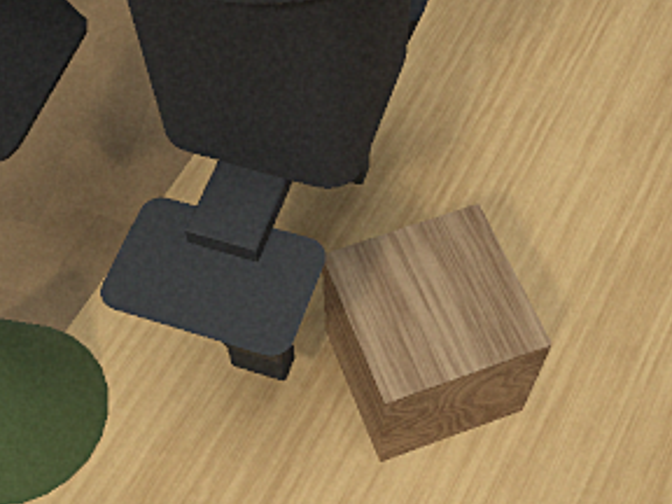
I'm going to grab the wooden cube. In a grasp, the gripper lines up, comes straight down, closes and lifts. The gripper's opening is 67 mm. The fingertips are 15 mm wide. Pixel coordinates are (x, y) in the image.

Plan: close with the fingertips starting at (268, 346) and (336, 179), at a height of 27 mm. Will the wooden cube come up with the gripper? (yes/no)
no
